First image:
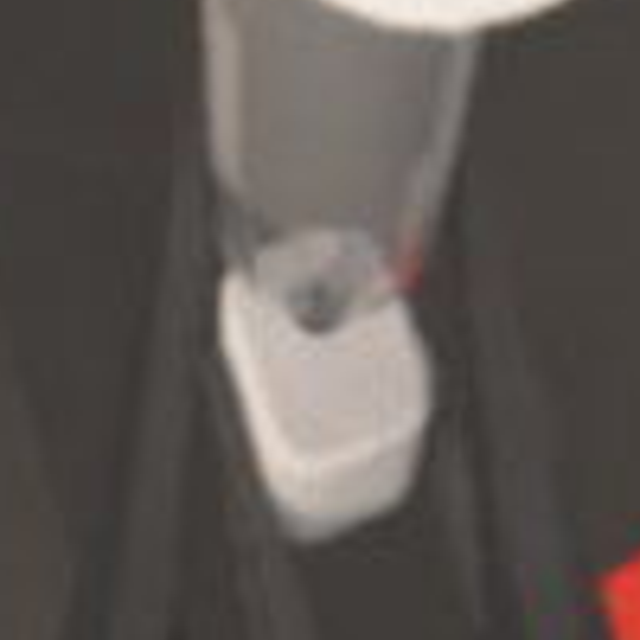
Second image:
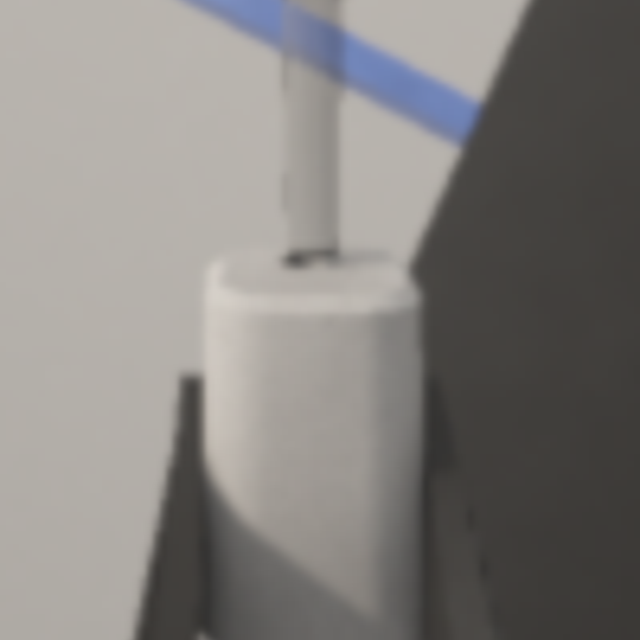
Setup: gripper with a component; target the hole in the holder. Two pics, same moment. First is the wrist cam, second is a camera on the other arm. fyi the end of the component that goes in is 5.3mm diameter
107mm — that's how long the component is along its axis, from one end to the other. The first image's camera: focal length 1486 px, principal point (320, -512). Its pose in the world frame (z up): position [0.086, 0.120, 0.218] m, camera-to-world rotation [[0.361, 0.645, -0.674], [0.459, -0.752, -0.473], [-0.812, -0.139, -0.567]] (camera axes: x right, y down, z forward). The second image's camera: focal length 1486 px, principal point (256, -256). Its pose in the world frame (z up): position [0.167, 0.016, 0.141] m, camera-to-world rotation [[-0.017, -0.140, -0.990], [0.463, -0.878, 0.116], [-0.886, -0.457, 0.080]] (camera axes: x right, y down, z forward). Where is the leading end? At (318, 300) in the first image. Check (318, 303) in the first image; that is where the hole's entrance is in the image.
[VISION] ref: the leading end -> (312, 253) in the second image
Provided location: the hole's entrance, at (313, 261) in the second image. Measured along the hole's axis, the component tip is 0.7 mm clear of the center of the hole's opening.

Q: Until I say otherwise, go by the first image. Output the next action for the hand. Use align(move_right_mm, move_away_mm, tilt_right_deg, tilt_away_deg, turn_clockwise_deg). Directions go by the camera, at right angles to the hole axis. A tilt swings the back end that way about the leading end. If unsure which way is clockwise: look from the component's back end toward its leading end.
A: align(0.0, 0.0, 0, 0, 0)
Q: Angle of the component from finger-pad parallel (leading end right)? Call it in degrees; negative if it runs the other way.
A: 0
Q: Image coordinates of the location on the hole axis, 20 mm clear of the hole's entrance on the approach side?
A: (325, 220)
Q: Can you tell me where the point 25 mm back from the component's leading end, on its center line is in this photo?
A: (327, 194)
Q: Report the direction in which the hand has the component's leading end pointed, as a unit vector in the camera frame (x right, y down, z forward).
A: [-0.03, 0.73, 0.68]
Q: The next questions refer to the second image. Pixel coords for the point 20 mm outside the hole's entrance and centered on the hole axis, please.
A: (311, 14)
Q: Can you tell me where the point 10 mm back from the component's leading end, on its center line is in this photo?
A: (312, 128)
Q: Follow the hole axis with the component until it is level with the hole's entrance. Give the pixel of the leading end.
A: (312, 261)
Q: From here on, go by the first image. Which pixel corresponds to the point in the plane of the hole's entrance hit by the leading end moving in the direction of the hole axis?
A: (318, 303)
